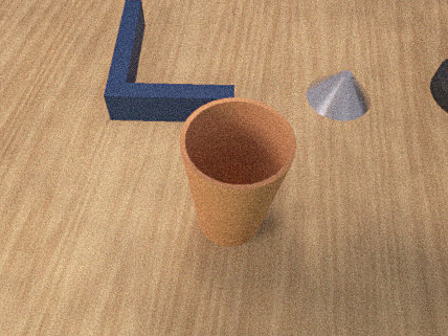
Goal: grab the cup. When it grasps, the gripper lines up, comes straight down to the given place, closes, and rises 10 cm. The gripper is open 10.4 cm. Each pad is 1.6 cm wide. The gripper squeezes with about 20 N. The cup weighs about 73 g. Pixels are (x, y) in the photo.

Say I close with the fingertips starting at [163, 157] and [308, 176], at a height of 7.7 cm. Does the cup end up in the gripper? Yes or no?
Yes
